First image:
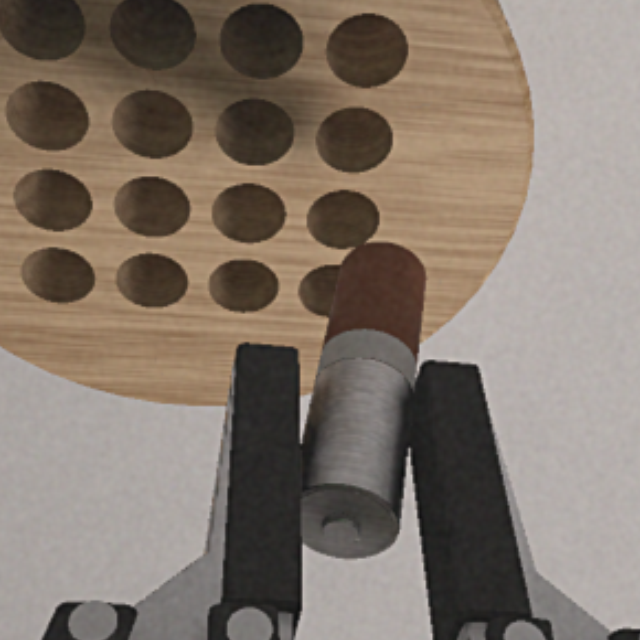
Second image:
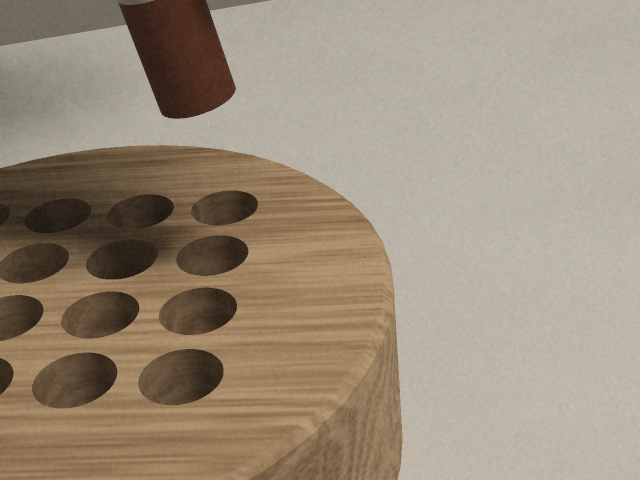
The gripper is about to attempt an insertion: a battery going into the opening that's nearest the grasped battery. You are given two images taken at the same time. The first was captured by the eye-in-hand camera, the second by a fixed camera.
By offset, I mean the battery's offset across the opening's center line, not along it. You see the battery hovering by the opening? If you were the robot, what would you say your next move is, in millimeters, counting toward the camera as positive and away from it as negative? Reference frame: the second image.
-4 mm
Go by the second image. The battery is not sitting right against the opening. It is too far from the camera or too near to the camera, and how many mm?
Too near to the camera, by 4 mm.
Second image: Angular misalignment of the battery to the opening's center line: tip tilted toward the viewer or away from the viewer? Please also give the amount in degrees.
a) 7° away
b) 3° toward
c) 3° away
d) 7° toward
b
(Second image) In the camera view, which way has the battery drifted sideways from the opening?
To the right
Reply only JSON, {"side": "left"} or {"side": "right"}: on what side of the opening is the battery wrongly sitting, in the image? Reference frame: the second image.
{"side": "right"}
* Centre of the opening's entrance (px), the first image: x=354, y=140
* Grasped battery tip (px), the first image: x=383, y=275
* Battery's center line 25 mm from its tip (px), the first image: x=365, y=382
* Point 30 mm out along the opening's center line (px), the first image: x=364, y=236
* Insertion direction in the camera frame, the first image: [-0.07, -0.59, 0.80]
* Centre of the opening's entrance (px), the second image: x=212, y=255
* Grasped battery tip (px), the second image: x=198, y=101
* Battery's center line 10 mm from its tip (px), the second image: x=180, y=50
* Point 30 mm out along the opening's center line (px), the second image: x=189, y=121
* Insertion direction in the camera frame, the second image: [0.09, 0.84, 0.54]
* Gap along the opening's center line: 36 mm
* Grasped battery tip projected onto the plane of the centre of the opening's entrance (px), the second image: x=225, y=263
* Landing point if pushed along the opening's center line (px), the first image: x=369, y=157
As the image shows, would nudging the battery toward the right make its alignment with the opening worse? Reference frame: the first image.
Yes
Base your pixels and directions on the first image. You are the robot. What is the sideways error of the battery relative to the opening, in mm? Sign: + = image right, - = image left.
+2 mm
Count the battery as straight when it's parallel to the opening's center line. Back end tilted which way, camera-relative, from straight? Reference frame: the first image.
Toward the camera.
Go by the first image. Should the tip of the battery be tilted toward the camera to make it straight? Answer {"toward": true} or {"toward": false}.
{"toward": true}
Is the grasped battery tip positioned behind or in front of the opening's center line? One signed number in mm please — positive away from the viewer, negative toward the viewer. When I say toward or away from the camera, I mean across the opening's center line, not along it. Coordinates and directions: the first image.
4
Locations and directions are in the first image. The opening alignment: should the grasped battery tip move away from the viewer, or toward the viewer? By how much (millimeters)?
4 mm toward
